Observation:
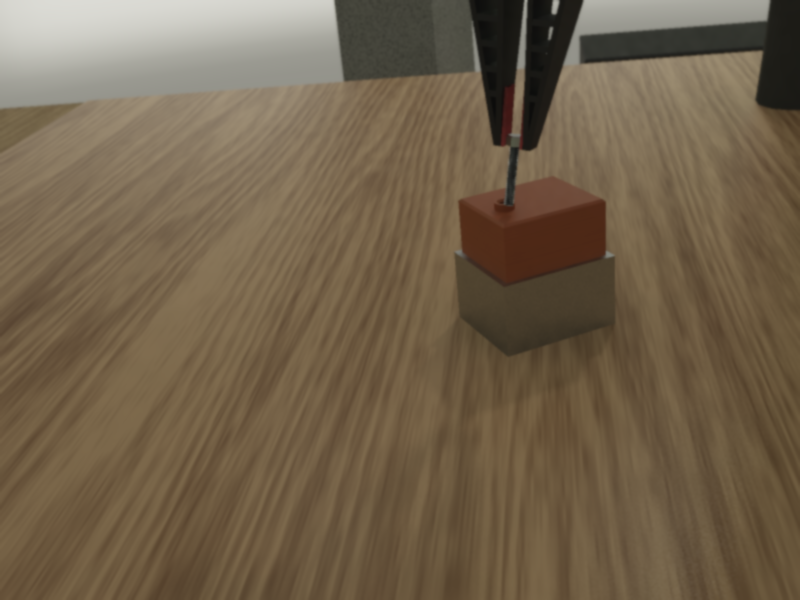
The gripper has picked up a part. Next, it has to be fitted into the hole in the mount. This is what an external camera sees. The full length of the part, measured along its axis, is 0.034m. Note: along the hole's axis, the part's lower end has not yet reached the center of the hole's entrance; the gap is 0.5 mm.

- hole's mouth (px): (504, 201)
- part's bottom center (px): (508, 205)
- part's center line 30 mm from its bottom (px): (515, 144)
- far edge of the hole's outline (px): (504, 199)
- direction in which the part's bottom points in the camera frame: [-0.06, 0.94, 0.34]
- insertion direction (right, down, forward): [0.10, 0.90, 0.42]
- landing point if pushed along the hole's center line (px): (508, 205)
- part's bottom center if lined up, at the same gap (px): (504, 200)
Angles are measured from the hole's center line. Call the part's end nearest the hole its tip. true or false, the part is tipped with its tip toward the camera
true
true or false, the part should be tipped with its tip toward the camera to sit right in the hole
false
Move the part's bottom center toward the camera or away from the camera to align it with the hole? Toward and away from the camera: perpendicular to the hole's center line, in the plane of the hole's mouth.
away
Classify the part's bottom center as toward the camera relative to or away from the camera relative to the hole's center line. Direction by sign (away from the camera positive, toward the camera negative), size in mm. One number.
-7
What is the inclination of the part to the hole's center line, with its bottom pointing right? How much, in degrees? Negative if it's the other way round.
-9
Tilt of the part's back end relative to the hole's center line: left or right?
right
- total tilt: 11 degrees
